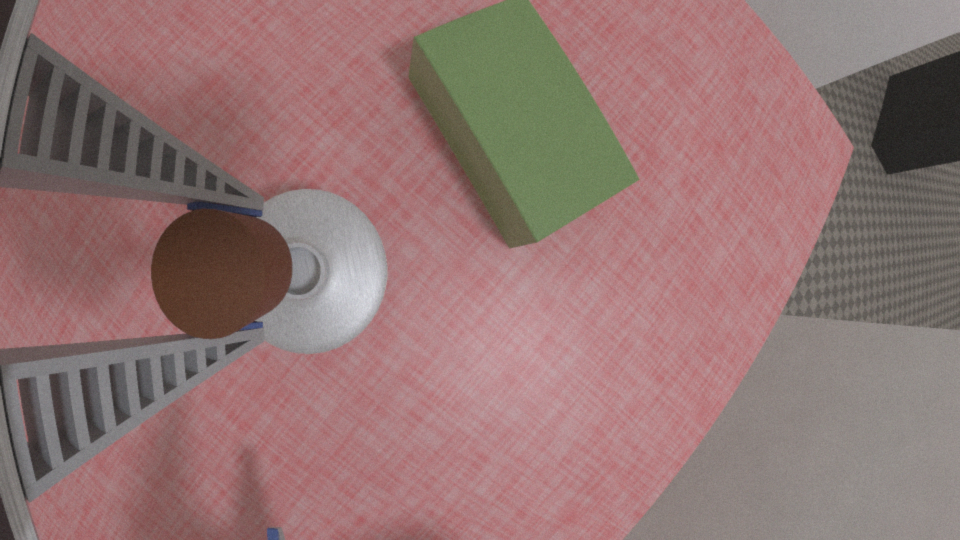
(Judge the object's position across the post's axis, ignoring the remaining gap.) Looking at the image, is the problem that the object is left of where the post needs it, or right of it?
It's left of it.
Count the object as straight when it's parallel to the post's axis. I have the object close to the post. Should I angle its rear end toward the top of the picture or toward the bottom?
Top
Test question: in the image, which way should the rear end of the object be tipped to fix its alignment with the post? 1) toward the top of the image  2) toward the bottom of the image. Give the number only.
1
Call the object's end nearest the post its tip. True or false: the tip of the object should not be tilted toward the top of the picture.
True
